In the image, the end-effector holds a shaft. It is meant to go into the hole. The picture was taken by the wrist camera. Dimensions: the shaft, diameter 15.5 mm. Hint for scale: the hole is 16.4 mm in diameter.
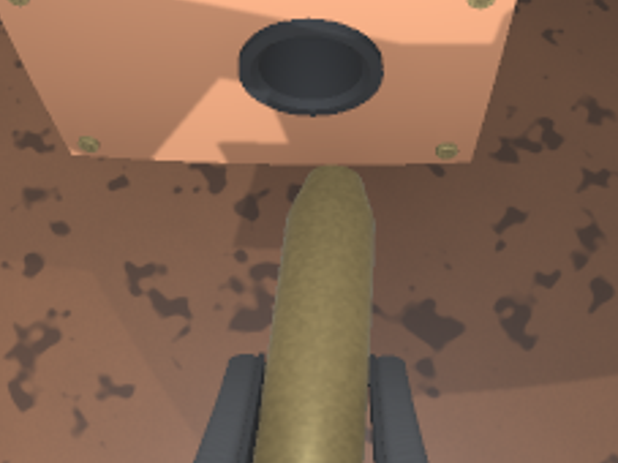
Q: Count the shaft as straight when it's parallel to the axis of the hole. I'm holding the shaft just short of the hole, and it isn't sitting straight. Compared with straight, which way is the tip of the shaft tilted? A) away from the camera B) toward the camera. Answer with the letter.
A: A
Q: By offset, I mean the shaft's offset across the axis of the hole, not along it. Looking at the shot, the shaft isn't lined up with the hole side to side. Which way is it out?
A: Right
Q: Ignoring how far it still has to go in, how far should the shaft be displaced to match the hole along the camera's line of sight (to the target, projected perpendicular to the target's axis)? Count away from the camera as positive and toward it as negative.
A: -26.7 mm
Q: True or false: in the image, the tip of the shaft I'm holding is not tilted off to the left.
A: True
